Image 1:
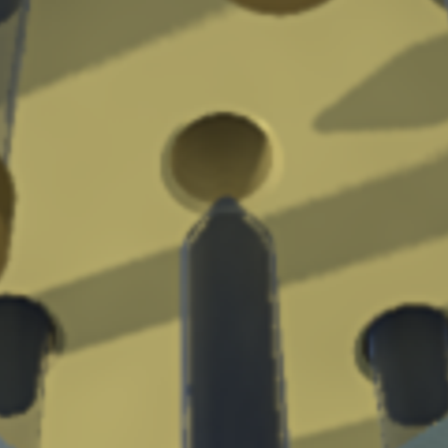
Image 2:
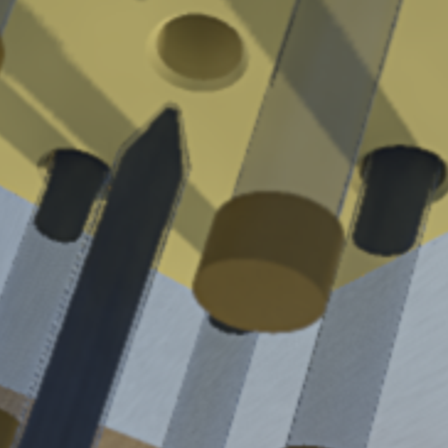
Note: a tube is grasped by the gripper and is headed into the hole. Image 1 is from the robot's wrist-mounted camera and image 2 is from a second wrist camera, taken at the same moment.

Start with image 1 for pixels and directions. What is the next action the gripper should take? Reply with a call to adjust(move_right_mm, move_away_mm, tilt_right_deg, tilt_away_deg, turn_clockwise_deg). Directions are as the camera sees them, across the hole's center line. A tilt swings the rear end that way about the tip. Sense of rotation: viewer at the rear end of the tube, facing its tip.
adjust(-0.4, 0.7, 0, 0, 0)
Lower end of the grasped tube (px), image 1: (226, 205)
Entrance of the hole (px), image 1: (221, 164)
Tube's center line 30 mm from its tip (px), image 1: (232, 368)
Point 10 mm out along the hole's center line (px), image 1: (223, 211)
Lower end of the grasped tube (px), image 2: (172, 108)
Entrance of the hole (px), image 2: (196, 54)
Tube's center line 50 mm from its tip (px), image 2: (64, 416)
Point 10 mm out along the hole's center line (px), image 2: (177, 110)
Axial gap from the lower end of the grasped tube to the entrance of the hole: 9.9 mm
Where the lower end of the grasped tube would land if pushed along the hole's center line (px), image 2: (191, 53)
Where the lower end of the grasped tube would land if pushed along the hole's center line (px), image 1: (224, 159)
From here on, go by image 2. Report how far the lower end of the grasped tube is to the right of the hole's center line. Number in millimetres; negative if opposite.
-0.8
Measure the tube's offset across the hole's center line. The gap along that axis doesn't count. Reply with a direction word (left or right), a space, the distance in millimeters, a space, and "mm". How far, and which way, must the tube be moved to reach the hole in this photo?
right 0.8 mm
